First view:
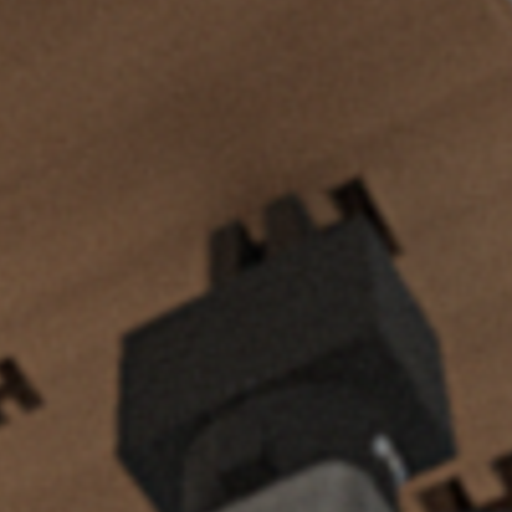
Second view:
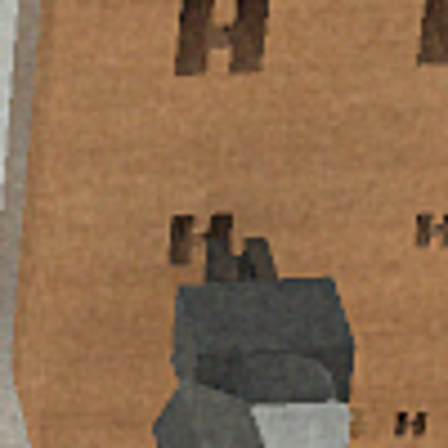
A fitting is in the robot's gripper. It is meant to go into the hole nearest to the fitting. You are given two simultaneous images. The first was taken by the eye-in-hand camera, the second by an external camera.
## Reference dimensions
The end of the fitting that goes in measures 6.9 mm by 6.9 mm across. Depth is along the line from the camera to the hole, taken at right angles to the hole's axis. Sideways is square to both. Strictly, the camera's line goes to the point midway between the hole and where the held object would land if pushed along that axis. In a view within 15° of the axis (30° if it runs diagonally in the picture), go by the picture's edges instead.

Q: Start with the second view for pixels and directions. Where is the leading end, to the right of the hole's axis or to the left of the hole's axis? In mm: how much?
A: Right, 2.9 mm
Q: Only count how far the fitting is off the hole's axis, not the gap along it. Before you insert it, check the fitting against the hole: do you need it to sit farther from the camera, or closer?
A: Closer
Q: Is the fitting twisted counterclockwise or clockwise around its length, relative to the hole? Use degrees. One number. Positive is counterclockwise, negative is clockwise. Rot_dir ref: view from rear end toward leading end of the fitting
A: 1
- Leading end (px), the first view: (274, 247)
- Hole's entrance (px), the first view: (336, 235)
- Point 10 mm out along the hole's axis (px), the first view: (344, 310)
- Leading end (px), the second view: (233, 262)
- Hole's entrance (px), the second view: (200, 240)
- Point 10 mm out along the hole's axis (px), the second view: (215, 288)
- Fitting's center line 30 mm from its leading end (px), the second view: (280, 411)
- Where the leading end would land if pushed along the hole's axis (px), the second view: (231, 254)
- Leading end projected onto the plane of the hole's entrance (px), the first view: (274, 235)
